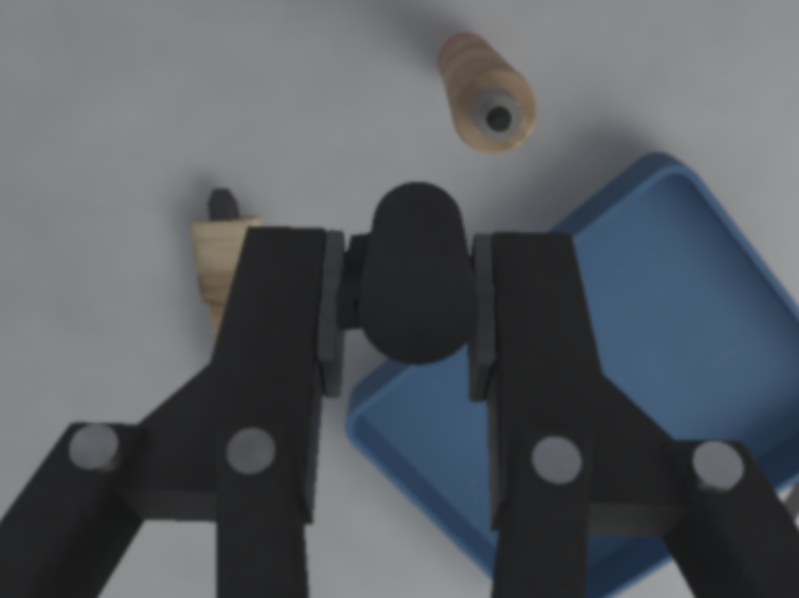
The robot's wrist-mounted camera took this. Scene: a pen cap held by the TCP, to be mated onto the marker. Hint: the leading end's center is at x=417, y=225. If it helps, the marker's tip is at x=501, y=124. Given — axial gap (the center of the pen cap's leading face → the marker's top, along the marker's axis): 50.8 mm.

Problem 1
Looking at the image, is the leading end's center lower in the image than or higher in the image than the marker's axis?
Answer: lower

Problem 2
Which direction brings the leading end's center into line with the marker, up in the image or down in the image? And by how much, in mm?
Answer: up, 5.6 mm

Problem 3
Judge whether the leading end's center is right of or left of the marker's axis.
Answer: left

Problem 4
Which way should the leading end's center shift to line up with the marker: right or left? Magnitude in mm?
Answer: right, 16.0 mm
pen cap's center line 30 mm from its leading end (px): x=418, y=304
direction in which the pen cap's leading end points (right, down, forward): [0.03, -0.38, 0.93]
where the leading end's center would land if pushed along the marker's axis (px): x=416, y=153
